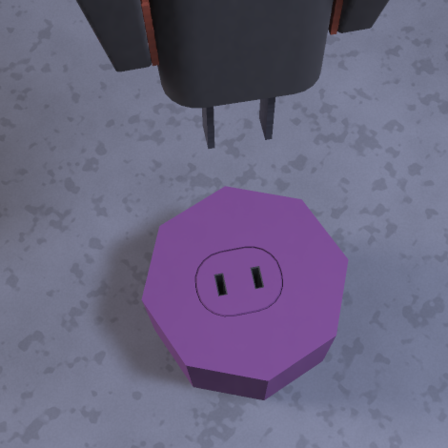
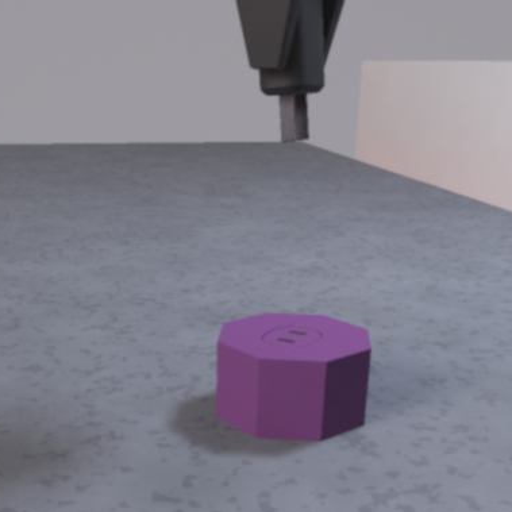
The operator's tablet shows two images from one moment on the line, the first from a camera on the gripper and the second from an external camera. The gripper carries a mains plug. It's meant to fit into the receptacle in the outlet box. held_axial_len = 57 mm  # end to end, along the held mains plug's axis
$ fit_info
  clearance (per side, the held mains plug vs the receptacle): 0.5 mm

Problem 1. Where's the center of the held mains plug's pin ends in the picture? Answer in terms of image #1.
(237, 133)
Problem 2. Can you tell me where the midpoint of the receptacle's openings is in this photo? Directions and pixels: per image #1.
(239, 280)
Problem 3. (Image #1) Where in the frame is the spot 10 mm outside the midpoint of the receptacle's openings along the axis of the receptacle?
(239, 270)
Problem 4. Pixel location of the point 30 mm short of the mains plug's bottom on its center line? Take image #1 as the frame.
(239, 19)
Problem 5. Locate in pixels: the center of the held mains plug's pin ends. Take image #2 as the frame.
(295, 140)
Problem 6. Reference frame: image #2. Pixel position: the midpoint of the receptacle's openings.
(292, 336)
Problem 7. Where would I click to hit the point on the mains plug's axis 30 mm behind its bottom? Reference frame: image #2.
(291, 62)
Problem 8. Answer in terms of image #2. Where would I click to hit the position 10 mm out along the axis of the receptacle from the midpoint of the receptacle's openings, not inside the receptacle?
(293, 315)
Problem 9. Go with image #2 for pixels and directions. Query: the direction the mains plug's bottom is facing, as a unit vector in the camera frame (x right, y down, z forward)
[0.09, 0.95, 0.29]
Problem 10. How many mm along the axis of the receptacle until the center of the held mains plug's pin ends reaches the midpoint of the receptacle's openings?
83.7 mm
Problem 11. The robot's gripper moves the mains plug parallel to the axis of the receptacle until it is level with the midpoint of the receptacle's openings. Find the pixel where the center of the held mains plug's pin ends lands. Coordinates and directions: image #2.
(285, 335)
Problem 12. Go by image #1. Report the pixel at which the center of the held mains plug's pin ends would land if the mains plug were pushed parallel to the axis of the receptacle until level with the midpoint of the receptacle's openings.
(237, 272)
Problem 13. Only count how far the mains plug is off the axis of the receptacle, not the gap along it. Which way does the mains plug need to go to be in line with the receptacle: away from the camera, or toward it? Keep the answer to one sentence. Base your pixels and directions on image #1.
It needs to go toward the camera.
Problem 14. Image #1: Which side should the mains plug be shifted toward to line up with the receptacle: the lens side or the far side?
the lens side
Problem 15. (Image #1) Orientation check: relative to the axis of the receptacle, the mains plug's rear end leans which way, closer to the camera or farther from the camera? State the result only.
Farther
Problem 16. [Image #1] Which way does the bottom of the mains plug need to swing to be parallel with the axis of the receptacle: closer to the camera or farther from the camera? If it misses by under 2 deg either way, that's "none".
Farther
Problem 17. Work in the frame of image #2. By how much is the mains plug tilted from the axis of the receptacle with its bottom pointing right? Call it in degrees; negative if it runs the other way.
6
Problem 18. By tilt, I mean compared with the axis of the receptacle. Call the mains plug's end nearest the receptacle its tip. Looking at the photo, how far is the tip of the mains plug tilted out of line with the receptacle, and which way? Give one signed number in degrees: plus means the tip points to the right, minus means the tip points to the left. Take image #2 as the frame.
6°
